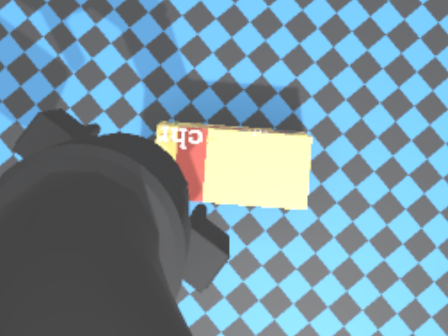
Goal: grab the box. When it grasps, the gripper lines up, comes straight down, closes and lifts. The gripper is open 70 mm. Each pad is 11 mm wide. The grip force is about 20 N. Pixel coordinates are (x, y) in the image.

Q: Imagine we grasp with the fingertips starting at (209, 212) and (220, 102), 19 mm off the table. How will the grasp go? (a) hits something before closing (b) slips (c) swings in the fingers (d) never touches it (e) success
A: e
